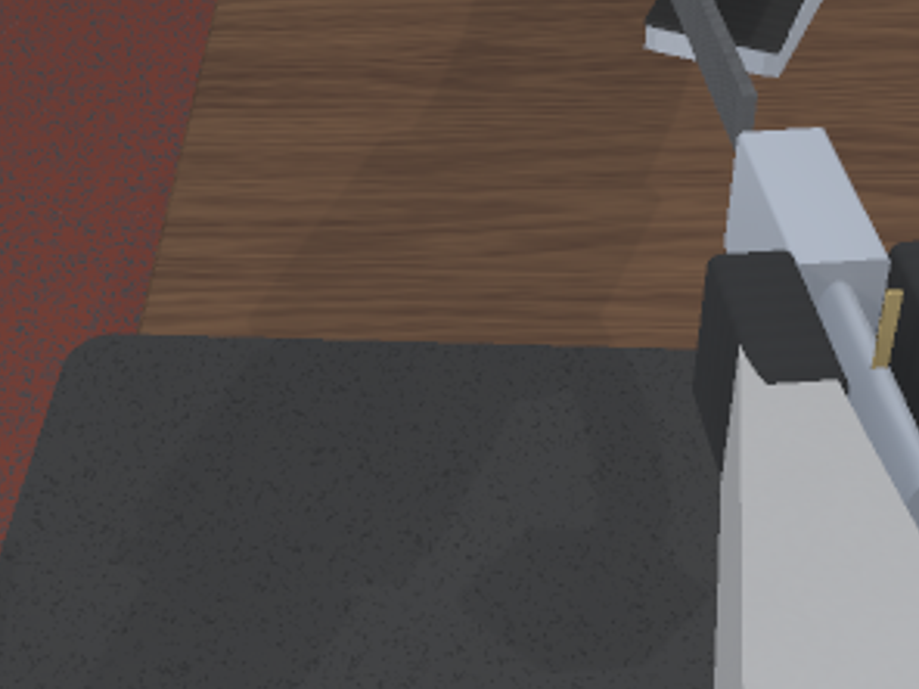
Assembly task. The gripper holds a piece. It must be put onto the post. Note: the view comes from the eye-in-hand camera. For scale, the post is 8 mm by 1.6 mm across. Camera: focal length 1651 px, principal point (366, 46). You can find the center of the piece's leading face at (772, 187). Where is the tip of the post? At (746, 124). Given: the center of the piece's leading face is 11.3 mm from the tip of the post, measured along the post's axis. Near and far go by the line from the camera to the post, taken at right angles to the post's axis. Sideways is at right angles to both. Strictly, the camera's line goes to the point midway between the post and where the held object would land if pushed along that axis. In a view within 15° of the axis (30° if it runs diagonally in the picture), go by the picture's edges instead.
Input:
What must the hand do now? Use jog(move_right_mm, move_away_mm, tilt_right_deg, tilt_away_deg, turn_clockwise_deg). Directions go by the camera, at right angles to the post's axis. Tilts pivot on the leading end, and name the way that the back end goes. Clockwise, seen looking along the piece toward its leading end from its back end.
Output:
jog(0.2, 0.2, 0, 0, 0)
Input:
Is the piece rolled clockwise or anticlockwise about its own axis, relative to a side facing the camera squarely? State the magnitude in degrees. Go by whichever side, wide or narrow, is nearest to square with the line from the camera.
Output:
24° clockwise
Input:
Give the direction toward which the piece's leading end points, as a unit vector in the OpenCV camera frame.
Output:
[-0.07, -0.55, 0.83]
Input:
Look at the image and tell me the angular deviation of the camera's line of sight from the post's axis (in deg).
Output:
40
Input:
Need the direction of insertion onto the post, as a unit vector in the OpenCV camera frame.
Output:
[-0.07, -0.55, 0.83]
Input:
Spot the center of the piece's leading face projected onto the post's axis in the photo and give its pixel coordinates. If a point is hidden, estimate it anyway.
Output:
(774, 188)
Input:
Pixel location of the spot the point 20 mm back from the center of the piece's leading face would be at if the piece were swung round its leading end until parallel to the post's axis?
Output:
(830, 318)
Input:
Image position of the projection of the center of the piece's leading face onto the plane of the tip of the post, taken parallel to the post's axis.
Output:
(744, 123)
